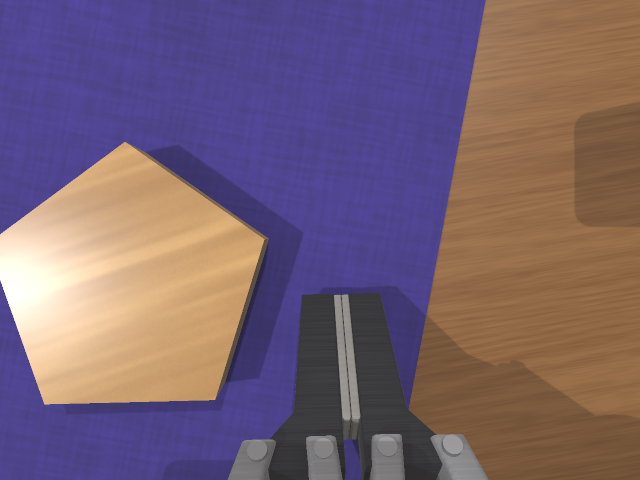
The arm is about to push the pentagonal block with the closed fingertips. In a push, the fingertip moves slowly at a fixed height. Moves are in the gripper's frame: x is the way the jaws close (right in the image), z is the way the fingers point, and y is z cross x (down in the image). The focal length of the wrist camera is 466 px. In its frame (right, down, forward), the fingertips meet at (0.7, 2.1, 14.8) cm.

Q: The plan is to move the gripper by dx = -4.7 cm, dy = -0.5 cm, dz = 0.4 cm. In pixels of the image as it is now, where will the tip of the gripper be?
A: (192, 289)

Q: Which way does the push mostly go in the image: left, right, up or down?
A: left

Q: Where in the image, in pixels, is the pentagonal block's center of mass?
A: (138, 283)

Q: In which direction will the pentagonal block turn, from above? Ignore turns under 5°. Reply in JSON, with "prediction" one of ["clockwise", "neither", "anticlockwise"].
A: {"prediction": "neither"}

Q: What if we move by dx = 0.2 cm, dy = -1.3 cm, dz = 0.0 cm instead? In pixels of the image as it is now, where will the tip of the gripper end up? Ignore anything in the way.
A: (347, 277)
